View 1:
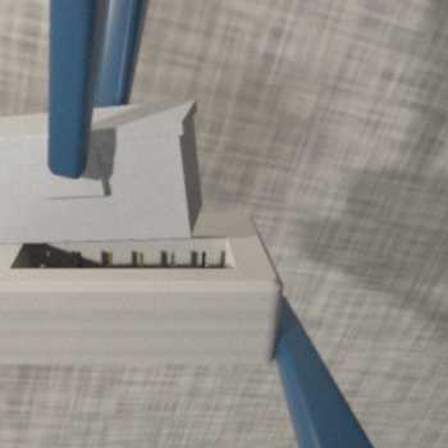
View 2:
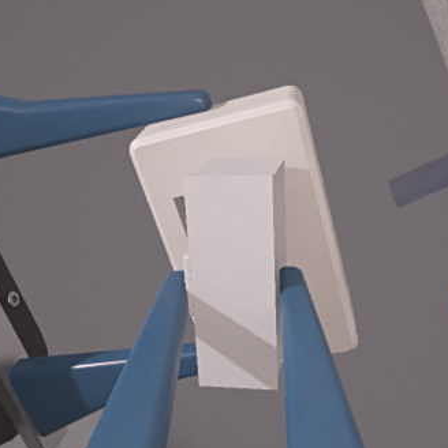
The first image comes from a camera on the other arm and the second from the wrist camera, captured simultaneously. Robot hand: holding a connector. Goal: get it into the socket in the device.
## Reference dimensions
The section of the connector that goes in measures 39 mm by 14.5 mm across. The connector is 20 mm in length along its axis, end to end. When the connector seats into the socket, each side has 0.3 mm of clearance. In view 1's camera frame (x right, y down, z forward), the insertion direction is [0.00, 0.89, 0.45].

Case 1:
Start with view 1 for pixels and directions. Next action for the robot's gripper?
Swing the connector's back end 8 degrees to the right and 3 degrees away from the viewer, pivoting on its leading end. Twist it 13 degrees anticlockwise, as seen from its back end. Move the connector 5.0 mm to the right and 6.1 mm toward the viewer. Then push it straight in.
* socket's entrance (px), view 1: (125, 251)
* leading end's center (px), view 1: (97, 225)
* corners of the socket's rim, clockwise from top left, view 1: (27, 236), (226, 236), (237, 269), (9, 269)
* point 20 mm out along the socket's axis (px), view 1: (122, 143)
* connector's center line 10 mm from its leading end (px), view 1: (87, 176)
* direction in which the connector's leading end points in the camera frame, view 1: [0.14, 0.86, 0.50]
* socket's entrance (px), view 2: (234, 272)
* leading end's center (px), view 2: (251, 250)
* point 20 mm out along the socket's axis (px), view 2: (224, 322)
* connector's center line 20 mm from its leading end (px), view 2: (233, 288)
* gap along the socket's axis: 3.0 mm
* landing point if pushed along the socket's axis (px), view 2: (252, 244)
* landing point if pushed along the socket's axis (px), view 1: (98, 239)
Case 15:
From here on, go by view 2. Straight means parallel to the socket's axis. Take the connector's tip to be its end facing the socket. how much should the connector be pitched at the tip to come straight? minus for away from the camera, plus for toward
+6°
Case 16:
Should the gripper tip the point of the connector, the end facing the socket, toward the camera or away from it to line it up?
Toward the camera
